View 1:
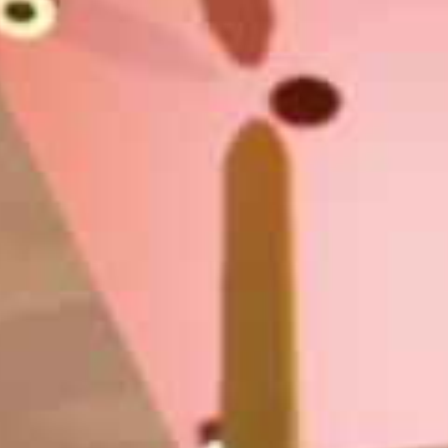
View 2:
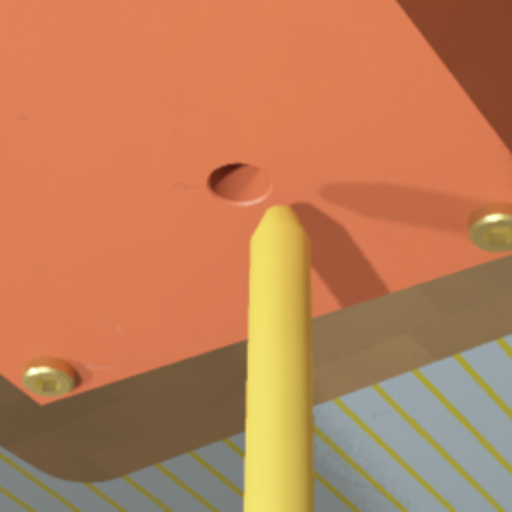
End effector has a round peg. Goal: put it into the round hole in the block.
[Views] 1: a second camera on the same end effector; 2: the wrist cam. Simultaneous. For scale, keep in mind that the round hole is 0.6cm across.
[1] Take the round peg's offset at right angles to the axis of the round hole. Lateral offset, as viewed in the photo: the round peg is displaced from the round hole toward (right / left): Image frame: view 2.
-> Right
